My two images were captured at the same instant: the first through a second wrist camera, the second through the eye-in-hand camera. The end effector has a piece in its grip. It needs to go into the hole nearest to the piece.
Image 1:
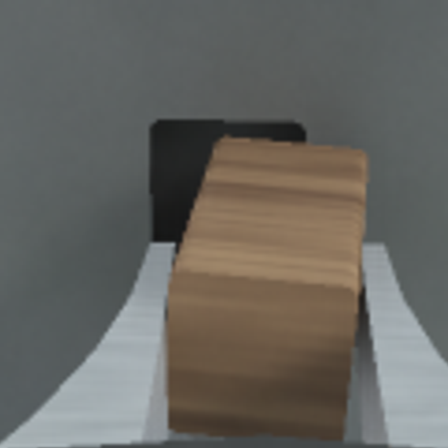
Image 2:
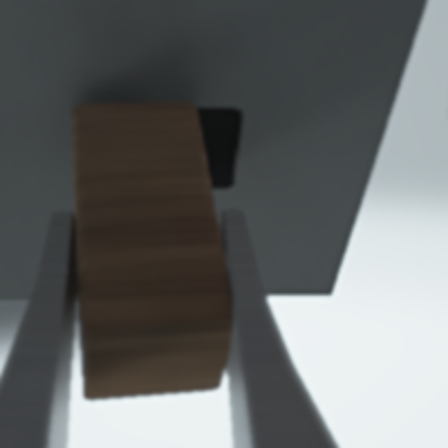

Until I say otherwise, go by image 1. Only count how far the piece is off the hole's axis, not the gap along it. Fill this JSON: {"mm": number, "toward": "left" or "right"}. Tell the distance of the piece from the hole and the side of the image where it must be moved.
{"mm": 5.9, "toward": "left"}
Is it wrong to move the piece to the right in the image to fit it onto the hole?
Yes
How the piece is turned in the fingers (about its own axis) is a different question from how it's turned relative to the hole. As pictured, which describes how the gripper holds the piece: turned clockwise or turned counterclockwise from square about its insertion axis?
It's held turned clockwise from square.
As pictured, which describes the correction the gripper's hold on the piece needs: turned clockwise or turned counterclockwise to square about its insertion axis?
It needs to be turned counterclockwise.
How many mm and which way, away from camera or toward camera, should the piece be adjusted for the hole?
1.6 mm toward the camera.
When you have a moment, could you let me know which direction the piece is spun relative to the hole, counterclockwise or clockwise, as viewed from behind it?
Clockwise
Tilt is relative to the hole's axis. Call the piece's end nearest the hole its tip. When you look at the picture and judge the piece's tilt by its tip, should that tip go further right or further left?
The tip should go further left.
